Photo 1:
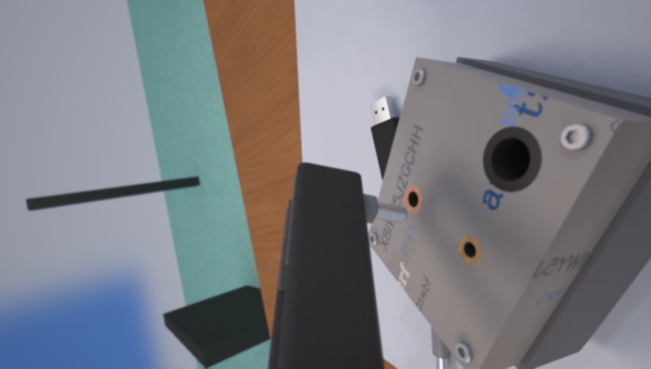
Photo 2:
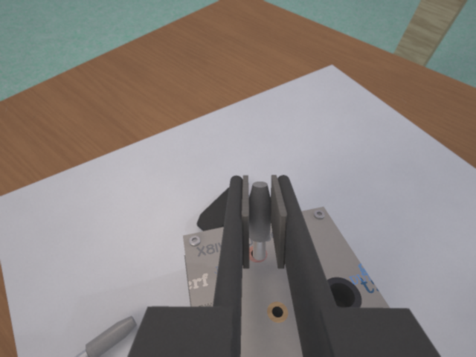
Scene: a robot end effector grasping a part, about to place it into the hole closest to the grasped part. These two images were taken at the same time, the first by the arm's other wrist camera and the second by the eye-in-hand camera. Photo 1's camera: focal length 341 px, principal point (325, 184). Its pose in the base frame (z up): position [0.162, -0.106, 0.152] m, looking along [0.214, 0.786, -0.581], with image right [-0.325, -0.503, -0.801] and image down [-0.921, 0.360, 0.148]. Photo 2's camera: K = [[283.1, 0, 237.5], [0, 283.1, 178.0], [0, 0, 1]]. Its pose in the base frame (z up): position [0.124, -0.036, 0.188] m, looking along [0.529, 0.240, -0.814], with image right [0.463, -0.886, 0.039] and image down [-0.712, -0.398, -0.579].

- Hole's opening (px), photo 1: (413, 199)
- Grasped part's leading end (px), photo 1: (404, 215)
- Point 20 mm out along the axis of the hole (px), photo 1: (363, 202)
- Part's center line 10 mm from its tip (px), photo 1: (375, 210)
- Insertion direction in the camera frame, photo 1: [0.92, -0.03, 0.40]
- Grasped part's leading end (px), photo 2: (259, 257)
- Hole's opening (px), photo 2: (257, 253)
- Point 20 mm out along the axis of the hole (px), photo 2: (258, 226)
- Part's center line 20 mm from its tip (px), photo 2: (259, 217)
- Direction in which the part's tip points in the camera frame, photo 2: [0.02, 0.93, 0.38]
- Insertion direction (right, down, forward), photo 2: [0.02, 0.75, 0.66]
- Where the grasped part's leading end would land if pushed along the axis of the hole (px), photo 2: (258, 267)
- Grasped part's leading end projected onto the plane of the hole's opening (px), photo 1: (424, 213)
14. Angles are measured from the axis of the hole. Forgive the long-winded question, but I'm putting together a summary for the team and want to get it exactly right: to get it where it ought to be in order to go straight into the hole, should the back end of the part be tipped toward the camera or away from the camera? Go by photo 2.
Toward
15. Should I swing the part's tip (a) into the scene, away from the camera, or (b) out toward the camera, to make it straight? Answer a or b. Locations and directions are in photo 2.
a
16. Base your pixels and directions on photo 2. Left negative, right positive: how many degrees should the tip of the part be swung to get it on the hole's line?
-2°
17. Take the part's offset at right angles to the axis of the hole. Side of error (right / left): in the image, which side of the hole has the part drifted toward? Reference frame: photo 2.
Right
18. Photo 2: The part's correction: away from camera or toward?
Away from the camera.
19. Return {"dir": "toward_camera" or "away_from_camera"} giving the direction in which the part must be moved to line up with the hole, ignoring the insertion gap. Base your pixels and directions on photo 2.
{"dir": "away_from_camera"}
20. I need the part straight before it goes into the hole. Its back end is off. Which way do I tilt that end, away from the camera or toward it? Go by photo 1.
Toward the camera.
